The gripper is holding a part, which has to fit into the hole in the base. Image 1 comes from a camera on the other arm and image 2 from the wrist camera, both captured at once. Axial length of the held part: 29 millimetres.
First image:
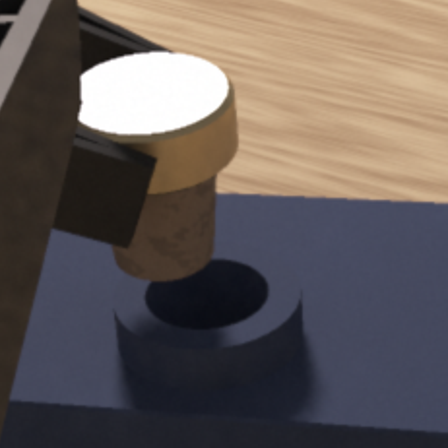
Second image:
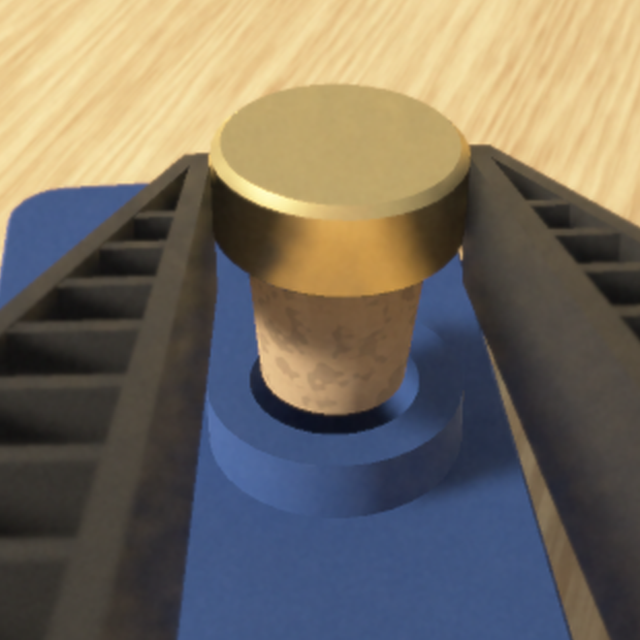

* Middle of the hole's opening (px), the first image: (206, 292)
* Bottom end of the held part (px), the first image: (164, 251)
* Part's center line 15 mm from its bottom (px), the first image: (155, 170)
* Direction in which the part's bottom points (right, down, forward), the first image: [0.09, 0.90, 0.42]
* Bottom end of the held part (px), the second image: (333, 367)
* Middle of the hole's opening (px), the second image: (333, 378)
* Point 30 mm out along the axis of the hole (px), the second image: (331, 157)
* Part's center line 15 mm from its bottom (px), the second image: (336, 255)
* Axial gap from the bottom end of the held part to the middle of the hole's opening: 7 mm
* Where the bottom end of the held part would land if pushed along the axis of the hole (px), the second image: (333, 415)
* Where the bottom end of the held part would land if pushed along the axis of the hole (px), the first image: (167, 288)

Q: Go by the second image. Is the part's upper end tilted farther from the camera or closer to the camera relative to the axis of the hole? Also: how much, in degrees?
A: 0 degrees

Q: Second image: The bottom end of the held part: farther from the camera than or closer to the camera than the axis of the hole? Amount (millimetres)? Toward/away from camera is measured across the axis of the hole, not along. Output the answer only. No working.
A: 7 mm closer

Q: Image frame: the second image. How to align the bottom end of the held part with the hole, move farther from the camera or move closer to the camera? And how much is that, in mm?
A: 7 mm farther

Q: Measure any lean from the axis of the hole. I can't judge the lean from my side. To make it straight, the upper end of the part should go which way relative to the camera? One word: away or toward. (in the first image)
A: away

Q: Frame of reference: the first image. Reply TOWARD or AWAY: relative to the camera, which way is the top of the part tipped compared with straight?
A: TOWARD
